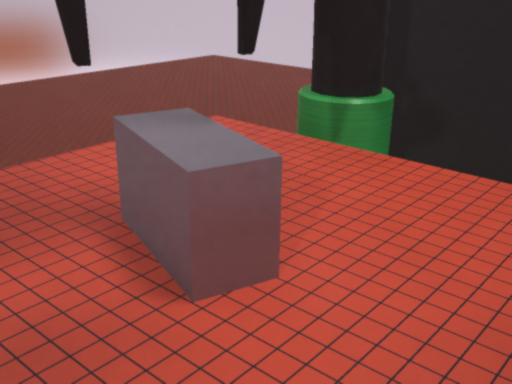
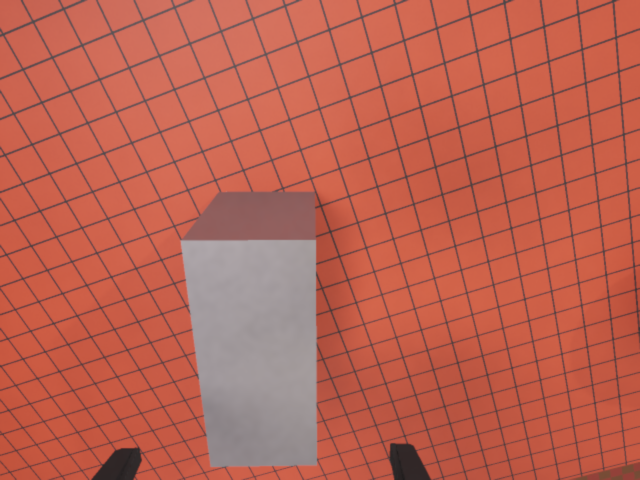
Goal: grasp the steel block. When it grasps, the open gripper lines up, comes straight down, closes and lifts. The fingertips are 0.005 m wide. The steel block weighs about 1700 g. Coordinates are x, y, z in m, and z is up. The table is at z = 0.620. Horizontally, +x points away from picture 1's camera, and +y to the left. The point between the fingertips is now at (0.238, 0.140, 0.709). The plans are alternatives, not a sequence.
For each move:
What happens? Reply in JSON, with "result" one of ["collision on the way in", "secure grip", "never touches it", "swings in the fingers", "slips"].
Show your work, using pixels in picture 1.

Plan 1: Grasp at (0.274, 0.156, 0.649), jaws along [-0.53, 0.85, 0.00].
Open fingertips: (89, 175) and (211, 154)
Their height above the table: 0.029 m
Way in: clear.
The fingers overlap it by 0.027 m from their tips.
Width at the pads: 0.040 m
Once gripped, the pads press on it head-on.
Weight: about 1700 g
Center of mass: (190, 191), 0.042 m horizontally from the middle of where it's gripped
That's more twist than the pads can resist.
Answer: {"result": "swings in the fingers"}

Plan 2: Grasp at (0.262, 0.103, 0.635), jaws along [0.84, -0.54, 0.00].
Open fingertips: (214, 221) and (287, 179)
Their height above the table: 0.015 m
Way in: a finger hits the steel block at (216, 138).
Answer: {"result": "collision on the way in"}
